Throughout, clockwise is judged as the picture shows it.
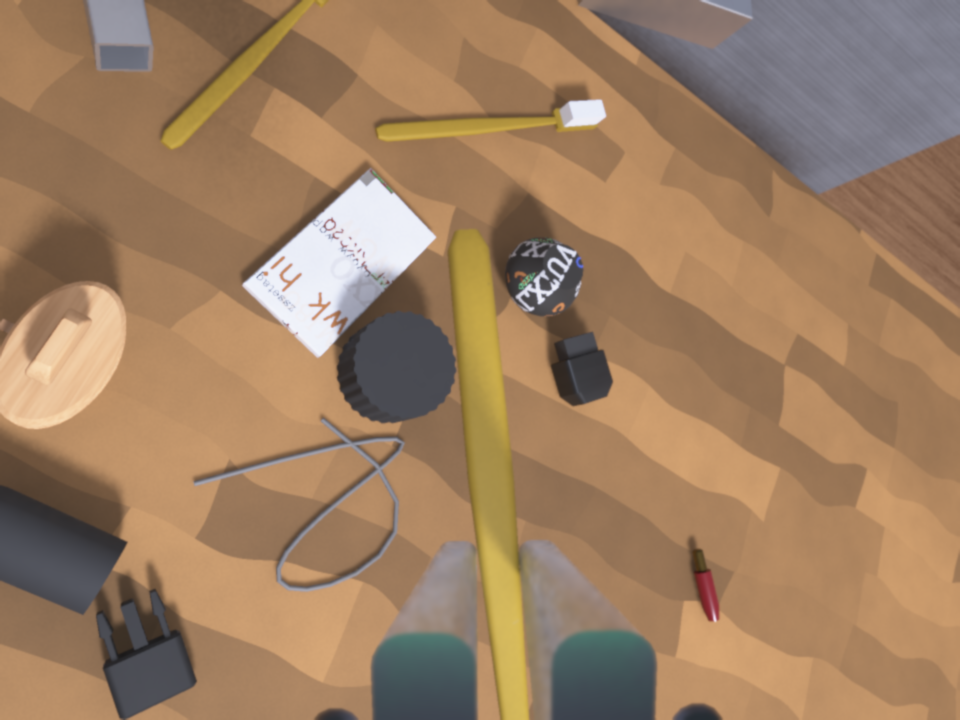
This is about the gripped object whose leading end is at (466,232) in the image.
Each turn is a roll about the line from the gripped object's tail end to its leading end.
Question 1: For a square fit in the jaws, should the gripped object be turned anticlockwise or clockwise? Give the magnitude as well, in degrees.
5.1° anticlockwise
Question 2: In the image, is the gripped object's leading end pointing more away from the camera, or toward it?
away
